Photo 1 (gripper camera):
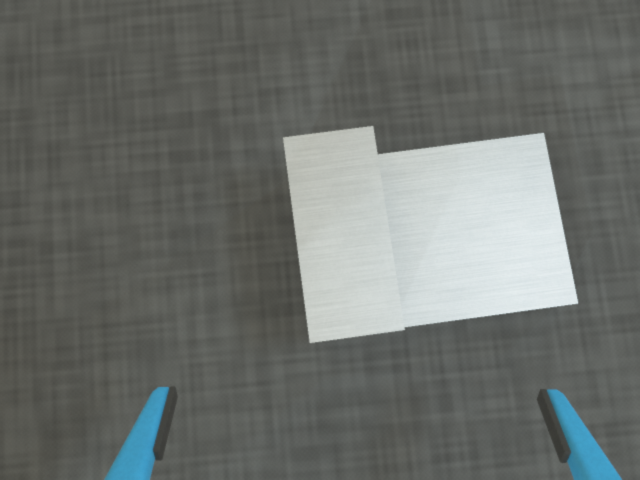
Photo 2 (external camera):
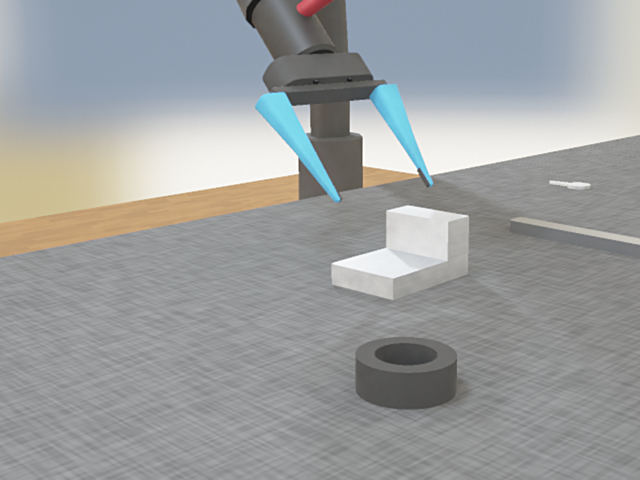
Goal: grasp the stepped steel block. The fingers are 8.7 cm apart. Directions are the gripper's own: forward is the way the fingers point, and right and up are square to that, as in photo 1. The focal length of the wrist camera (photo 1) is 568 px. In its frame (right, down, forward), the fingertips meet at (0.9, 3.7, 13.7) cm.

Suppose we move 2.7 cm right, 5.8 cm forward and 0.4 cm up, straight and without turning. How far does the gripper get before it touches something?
About 6.4 cm

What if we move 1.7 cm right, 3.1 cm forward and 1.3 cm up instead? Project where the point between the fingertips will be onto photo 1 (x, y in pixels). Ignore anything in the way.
(415, 269)

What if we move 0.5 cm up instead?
(358, 378)
